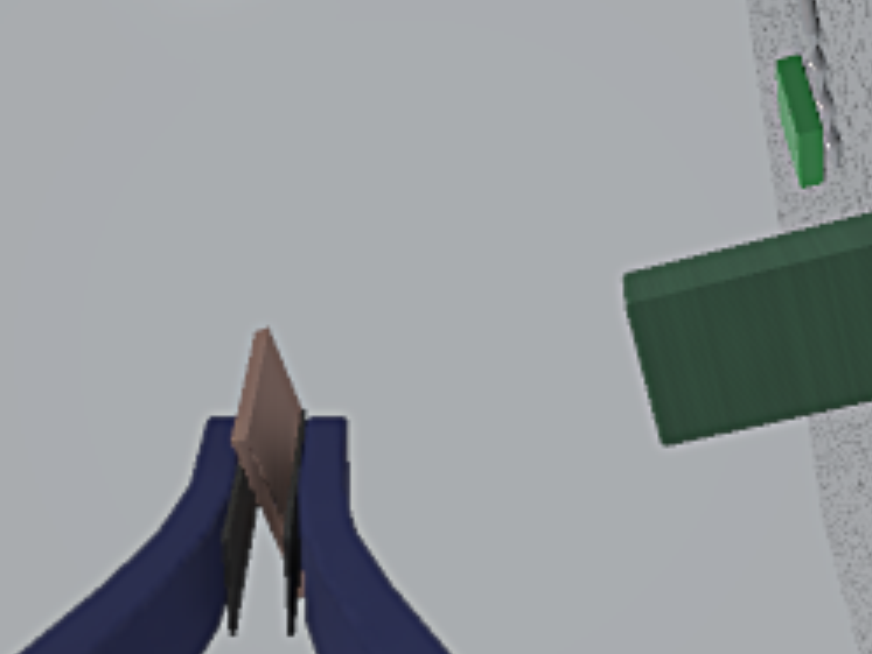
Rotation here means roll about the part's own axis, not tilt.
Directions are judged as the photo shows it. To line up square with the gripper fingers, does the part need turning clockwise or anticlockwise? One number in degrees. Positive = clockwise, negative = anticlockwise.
18
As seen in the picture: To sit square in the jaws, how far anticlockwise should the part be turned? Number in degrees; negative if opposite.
-18
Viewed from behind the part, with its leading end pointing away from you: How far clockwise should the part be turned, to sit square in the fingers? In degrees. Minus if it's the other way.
18
